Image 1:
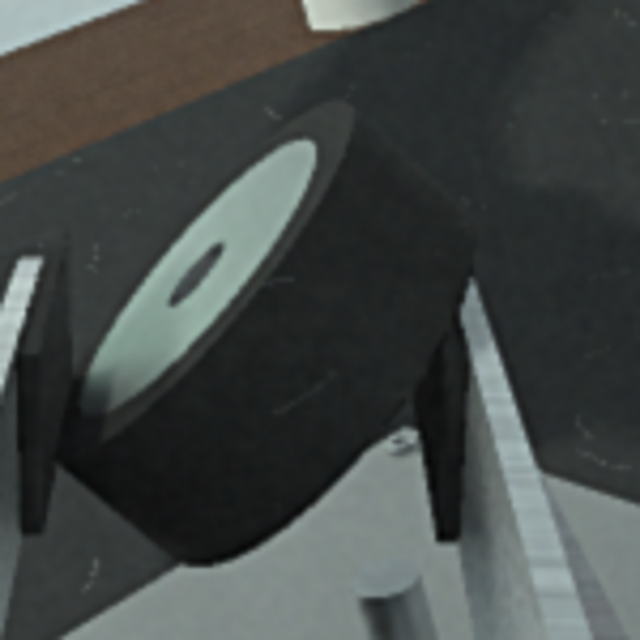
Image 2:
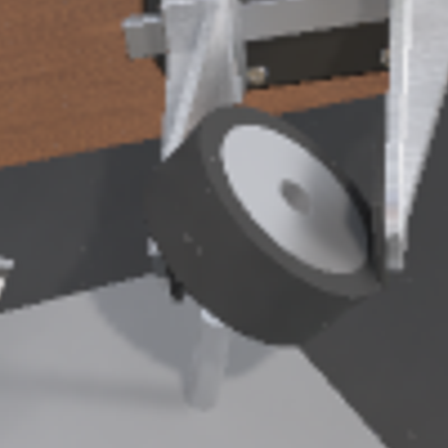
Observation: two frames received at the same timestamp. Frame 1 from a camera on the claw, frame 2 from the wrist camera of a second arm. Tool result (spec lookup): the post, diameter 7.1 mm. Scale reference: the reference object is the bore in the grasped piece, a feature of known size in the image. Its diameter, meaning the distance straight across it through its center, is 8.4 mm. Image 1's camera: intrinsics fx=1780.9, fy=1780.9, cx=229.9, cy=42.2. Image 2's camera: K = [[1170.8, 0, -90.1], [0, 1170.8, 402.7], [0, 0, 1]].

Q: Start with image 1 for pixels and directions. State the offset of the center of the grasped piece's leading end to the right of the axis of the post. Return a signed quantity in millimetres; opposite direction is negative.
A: -0.6

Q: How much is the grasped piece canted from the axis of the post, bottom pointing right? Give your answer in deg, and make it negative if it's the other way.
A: +32

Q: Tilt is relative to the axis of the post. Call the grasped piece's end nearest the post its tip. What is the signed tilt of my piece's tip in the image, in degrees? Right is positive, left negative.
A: 32°

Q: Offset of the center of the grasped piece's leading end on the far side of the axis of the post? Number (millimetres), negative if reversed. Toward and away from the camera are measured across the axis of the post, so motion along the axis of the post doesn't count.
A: +4.7

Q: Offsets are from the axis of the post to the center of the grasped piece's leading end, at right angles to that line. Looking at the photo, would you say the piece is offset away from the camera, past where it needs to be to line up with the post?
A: Yes

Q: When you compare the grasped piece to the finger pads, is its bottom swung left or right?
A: right
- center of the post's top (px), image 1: (385, 577)
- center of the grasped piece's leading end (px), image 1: (323, 382)
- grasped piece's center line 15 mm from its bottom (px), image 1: (213, 289)
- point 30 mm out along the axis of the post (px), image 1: (309, 308)
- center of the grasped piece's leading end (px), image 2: (233, 253)
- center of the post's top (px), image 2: (217, 314)
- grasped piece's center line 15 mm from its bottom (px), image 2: (287, 205)
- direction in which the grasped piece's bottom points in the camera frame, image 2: [-0.48, 0.51, 0.72]
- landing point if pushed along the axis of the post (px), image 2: (219, 329)
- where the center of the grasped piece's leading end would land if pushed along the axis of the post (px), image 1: (373, 556)
